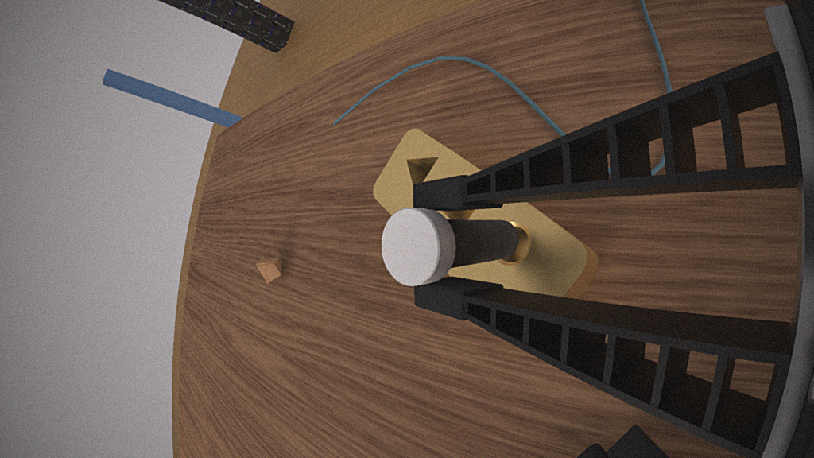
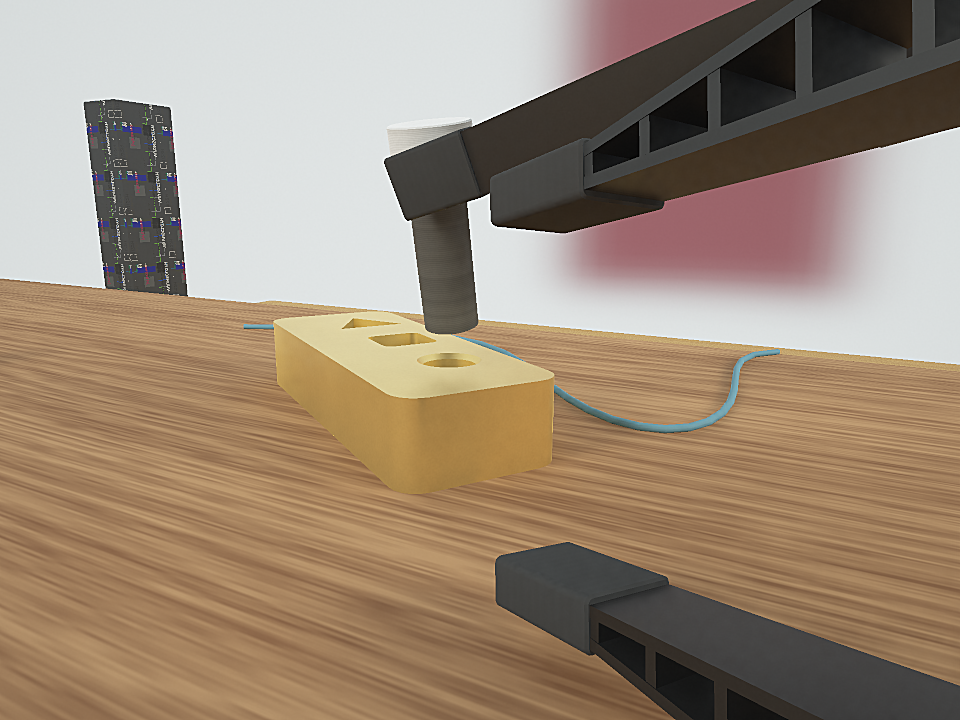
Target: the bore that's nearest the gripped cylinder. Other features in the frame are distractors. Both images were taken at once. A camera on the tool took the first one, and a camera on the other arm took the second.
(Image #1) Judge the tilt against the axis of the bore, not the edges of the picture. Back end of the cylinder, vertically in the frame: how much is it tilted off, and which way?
12°, down

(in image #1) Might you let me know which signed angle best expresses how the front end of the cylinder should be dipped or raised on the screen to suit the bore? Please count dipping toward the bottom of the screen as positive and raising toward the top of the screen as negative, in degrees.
+12°

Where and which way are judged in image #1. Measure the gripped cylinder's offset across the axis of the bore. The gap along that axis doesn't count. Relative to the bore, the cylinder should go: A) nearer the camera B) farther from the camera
B
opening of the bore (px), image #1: (510, 243)
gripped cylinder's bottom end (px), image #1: (501, 239)
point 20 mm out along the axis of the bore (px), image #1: (493, 236)
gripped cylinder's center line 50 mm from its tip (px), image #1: (441, 244)
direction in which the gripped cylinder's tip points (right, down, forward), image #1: [0.68, -0.02, 0.74]
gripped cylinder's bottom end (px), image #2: (451, 324)
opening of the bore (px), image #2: (449, 359)
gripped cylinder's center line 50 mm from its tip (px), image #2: (435, 183)
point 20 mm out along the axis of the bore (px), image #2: (449, 305)
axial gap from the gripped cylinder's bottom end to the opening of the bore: 13.3 mm
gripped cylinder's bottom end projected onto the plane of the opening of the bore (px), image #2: (451, 360)
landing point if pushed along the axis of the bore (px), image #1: (512, 243)
